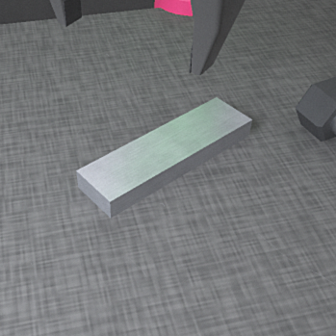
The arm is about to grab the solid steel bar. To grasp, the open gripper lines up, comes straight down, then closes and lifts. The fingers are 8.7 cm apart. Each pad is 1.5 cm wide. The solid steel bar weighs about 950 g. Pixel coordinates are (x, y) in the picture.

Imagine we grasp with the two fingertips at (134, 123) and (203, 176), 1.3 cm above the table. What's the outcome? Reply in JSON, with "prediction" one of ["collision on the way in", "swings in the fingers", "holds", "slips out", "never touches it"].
{"prediction": "holds"}
